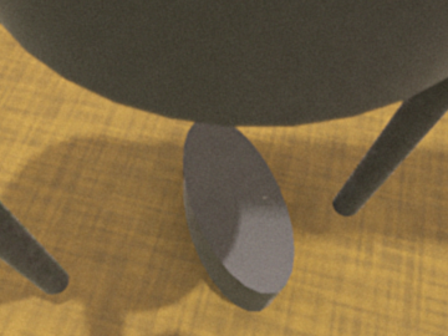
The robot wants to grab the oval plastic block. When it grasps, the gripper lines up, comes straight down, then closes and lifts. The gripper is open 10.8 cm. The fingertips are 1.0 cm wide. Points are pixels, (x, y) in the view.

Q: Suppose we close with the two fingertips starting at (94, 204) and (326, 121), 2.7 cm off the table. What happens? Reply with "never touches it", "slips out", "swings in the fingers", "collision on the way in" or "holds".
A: holds
